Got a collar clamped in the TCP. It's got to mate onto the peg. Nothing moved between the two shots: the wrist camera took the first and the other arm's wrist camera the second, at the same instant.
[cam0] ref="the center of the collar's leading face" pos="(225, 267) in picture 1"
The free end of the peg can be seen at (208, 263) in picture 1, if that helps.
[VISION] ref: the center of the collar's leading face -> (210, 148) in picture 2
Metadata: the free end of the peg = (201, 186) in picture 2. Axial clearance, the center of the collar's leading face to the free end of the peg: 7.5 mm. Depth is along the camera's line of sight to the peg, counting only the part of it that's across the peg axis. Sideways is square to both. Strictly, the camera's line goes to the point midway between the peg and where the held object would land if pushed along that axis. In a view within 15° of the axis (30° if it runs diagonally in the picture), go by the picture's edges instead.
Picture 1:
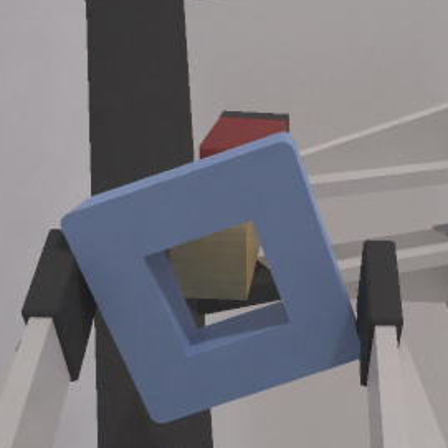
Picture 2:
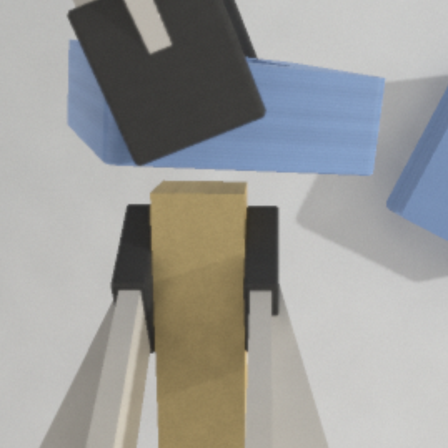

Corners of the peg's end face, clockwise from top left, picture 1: (167, 225), (246, 228), (246, 300), (171, 297)
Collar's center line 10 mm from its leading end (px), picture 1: (221, 281)
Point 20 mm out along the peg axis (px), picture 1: (193, 300)
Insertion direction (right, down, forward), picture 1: [-0.04, -0.43, 0.90]
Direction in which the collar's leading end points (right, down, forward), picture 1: [-0.08, -0.35, 0.93]
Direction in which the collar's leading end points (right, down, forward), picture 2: [-0.11, 0.95, 0.28]
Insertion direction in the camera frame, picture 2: [-0.02, 0.97, 0.25]
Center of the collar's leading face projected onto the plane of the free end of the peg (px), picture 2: (211, 190)
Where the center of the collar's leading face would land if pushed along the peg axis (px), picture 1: (230, 255)
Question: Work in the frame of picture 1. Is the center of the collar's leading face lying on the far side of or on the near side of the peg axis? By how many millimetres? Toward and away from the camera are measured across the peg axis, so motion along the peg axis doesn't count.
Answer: 3.6 mm to the near side
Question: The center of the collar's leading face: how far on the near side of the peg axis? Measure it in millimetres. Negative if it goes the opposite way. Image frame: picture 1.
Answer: 3.6
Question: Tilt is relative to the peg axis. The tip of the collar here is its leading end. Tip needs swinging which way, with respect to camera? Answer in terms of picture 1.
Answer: Toward the camera.
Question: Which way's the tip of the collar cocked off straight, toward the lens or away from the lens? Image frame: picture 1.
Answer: Away
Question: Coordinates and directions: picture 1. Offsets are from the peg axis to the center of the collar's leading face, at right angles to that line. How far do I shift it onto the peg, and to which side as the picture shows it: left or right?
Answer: 3.7 mm to the left
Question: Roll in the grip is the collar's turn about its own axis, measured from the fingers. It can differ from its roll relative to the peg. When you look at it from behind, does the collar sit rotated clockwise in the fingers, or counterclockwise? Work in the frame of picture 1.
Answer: counterclockwise
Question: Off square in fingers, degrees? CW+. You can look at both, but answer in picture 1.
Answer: -21°
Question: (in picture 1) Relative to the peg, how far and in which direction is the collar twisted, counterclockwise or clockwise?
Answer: It's twisted 21° counterclockwise.
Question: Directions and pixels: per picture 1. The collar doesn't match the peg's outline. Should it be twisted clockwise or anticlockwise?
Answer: clockwise
